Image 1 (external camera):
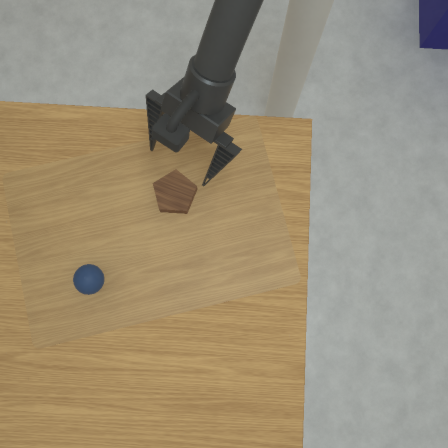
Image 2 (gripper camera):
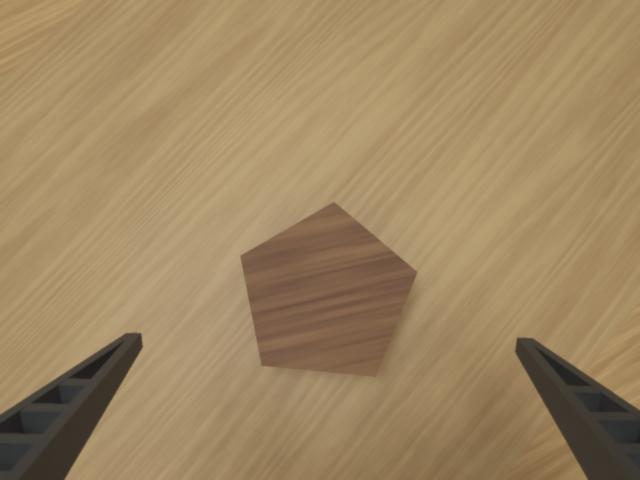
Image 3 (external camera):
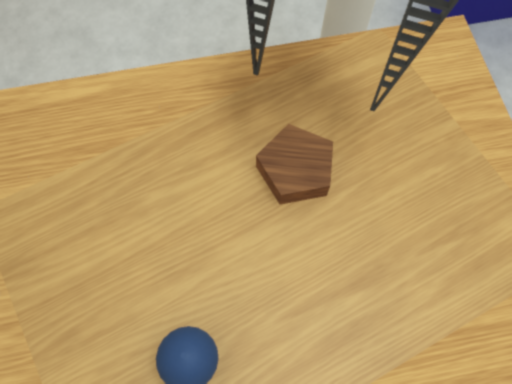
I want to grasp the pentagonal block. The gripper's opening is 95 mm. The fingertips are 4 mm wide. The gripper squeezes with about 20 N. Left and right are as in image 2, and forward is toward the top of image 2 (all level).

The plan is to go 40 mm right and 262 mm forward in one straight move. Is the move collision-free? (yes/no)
yes
